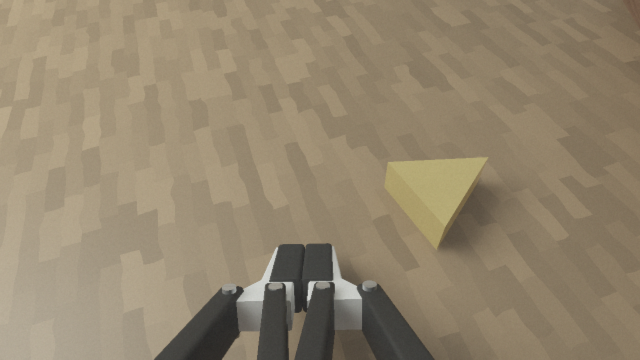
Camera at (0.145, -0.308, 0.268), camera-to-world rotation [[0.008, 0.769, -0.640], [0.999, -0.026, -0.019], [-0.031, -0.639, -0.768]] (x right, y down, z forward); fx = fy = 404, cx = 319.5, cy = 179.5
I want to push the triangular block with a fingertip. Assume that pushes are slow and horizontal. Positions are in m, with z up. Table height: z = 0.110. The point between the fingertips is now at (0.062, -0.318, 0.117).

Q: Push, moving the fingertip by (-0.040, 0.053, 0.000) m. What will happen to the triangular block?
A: It slides, and turns clockwise by about 20° (seen from above).

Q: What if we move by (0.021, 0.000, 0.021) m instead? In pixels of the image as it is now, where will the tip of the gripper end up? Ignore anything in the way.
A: (301, 283)

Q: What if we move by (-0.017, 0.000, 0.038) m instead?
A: (300, 167)

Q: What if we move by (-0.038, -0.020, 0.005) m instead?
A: (263, 181)
